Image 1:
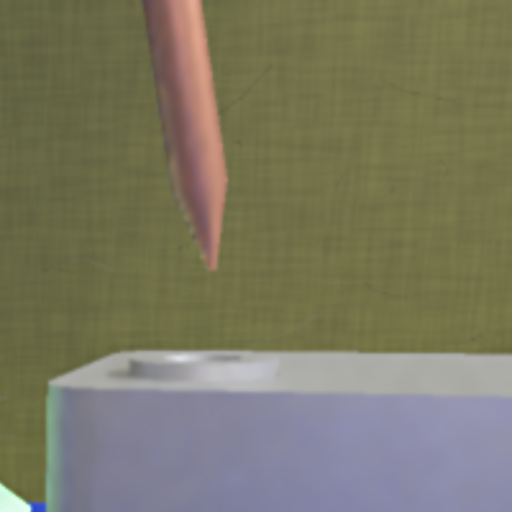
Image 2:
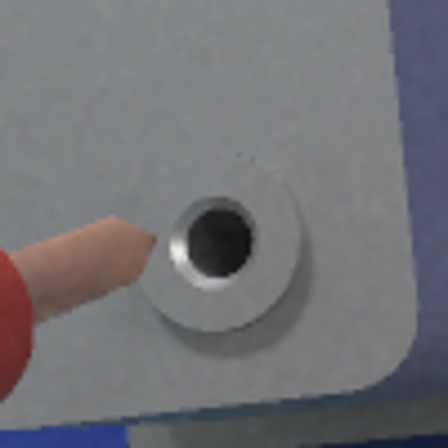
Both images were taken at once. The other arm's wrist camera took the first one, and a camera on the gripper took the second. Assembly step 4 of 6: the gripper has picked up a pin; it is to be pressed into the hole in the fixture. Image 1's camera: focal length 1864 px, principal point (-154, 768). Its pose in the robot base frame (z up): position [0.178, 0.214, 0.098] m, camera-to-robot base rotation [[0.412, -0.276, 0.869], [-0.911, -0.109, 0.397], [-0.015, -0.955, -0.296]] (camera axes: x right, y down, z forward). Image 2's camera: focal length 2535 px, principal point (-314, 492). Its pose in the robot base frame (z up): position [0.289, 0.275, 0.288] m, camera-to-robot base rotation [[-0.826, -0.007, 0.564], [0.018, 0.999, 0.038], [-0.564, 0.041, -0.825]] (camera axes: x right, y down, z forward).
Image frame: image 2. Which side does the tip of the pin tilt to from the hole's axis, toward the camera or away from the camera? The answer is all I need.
Away
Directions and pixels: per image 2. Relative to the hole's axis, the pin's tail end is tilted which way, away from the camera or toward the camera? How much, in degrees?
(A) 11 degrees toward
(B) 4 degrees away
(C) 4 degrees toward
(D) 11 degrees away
C
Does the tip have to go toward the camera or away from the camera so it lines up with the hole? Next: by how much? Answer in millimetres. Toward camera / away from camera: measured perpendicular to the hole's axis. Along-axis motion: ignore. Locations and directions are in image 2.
1.8 mm toward
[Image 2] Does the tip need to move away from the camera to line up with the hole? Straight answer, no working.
No
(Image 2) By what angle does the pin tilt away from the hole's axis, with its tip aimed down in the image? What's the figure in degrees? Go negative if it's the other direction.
-10
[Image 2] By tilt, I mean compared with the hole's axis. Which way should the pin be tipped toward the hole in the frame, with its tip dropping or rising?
dropping
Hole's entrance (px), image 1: (203, 357)
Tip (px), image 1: (212, 270)
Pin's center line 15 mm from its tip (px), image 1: (189, 121)
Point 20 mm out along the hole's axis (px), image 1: (211, 157)
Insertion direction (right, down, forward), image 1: [0.02, 0.96, 0.30]
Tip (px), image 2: (152, 238)
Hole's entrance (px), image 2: (214, 242)
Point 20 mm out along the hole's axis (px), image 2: (116, 232)
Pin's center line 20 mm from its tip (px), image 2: (59, 275)
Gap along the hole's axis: 8.8 mm
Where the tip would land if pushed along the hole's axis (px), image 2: (194, 242)
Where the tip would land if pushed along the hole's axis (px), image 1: (208, 356)
